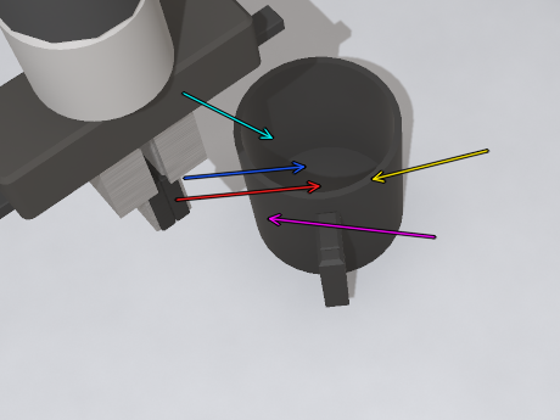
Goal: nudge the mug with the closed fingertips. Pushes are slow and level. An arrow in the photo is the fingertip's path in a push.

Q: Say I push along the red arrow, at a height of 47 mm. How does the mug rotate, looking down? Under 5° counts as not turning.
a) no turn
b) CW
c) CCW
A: c
